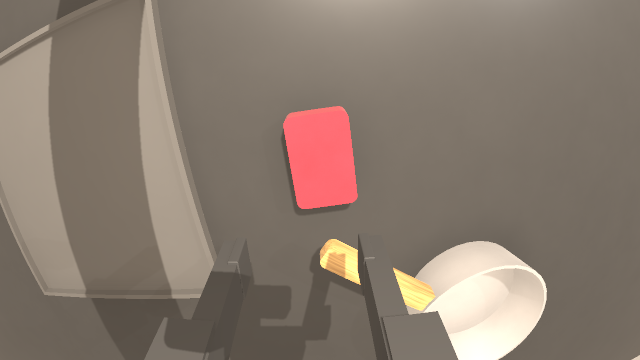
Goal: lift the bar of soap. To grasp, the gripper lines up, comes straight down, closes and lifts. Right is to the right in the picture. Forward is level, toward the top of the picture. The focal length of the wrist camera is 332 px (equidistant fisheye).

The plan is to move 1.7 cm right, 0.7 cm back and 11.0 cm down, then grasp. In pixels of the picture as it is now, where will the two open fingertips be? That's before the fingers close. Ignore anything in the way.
(291, 190) and (361, 187)

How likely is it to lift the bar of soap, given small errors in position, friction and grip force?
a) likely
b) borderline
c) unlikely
a
